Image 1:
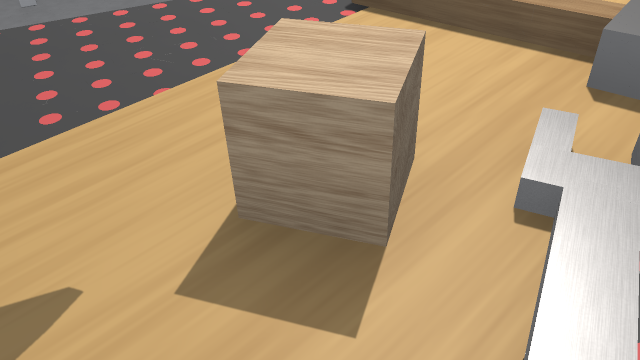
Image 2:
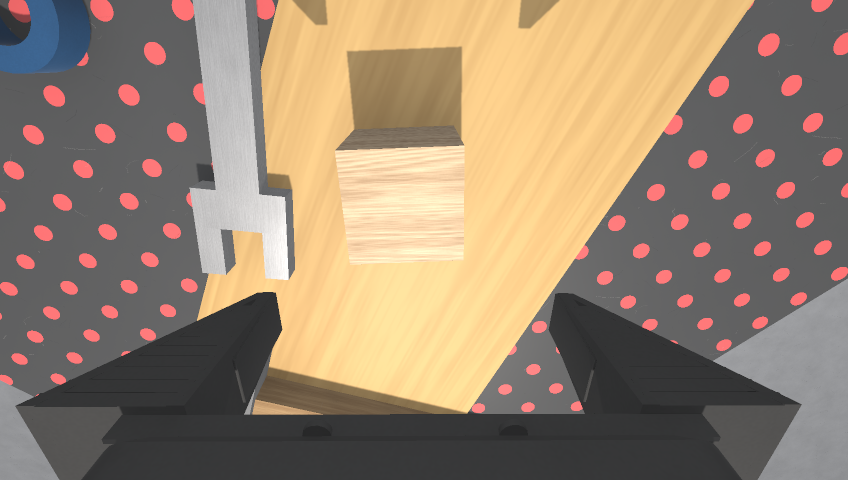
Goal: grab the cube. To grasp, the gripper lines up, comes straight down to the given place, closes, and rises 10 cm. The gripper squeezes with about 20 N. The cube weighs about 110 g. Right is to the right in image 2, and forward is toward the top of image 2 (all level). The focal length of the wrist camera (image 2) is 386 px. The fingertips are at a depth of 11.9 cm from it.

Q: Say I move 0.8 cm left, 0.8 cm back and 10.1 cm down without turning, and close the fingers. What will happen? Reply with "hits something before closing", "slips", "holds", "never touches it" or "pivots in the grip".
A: holds
